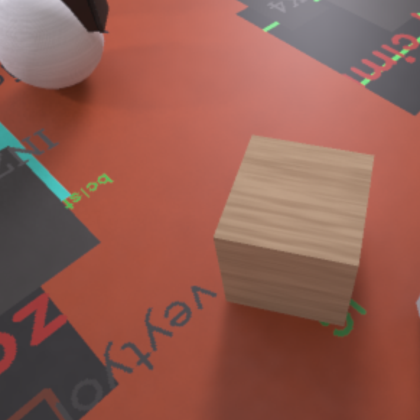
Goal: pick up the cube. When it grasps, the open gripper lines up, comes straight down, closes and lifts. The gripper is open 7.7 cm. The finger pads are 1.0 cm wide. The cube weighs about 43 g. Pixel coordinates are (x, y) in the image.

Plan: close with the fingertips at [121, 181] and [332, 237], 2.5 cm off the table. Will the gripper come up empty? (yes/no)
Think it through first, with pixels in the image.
Way in: a finger hits the cube at [341, 196].
Answer: yes
